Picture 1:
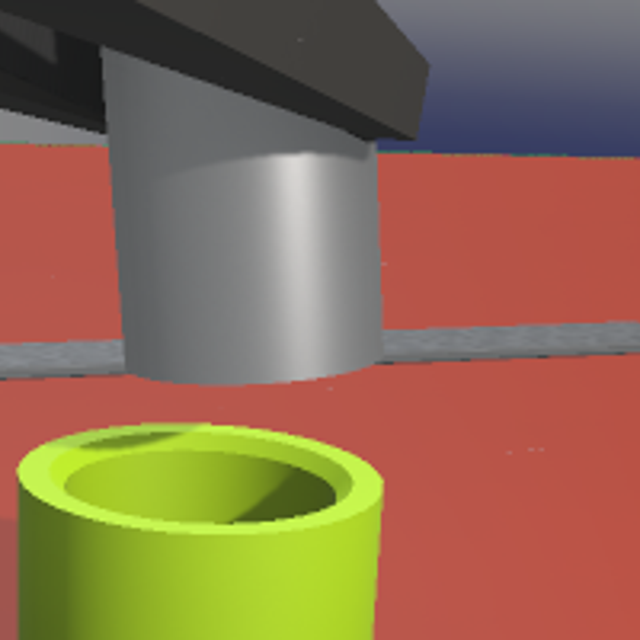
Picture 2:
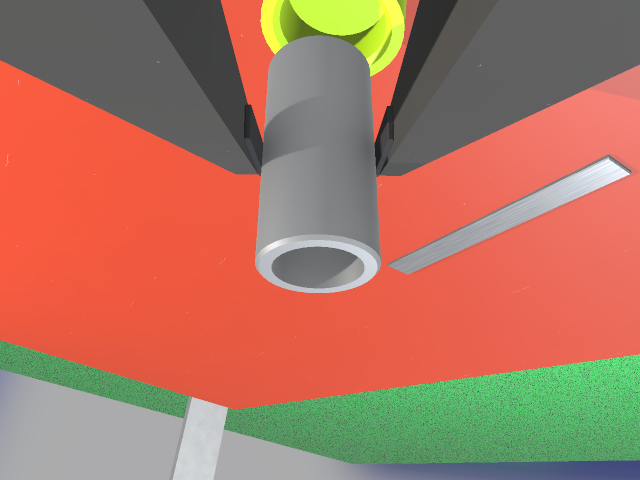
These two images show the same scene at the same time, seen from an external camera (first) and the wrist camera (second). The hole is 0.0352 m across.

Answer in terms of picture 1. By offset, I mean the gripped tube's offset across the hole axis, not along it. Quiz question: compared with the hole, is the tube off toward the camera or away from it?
Away from it
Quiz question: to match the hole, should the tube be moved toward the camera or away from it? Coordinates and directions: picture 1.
Toward it
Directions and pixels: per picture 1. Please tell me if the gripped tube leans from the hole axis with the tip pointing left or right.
right
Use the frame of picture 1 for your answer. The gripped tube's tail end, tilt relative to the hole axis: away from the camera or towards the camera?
away
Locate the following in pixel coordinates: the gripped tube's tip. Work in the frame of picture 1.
(254, 359)
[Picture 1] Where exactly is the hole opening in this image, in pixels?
(201, 475)
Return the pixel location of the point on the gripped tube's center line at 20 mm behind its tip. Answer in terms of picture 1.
(245, 199)
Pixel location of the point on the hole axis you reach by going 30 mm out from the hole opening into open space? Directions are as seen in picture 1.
(209, 241)
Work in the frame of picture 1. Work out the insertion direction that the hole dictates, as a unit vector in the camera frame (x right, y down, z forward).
[-0.06, 0.91, 0.42]
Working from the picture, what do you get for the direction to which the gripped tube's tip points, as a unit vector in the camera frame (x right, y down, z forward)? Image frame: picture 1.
[0.04, 0.93, 0.35]
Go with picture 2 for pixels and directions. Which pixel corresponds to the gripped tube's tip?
(319, 76)
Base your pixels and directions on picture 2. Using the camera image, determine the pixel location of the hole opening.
(331, 29)
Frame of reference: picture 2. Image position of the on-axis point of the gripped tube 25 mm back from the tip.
(319, 136)
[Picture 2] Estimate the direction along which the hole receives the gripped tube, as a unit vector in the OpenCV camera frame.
[0.12, -0.86, 0.49]
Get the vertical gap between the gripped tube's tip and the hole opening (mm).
14.4
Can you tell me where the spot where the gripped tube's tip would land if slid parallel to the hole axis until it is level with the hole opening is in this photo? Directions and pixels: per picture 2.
(324, 46)
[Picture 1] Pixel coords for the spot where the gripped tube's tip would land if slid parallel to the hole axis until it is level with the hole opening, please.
(249, 467)
